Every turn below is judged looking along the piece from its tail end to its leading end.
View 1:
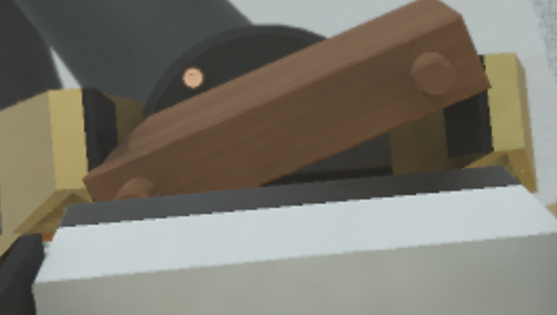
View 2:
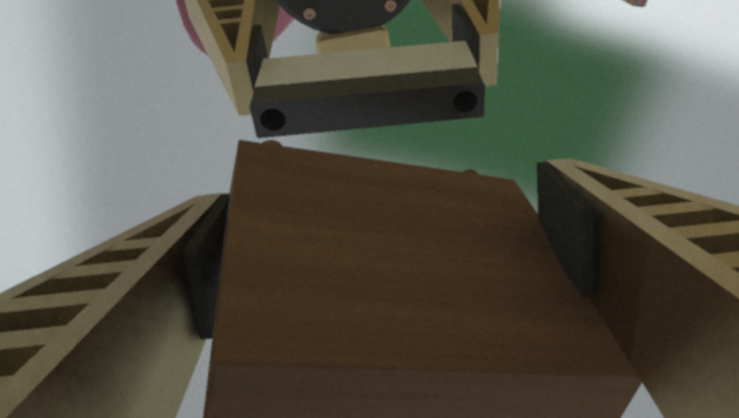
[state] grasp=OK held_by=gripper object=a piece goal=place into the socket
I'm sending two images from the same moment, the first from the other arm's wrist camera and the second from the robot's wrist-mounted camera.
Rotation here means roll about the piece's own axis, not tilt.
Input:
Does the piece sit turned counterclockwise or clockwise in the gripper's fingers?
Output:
clockwise
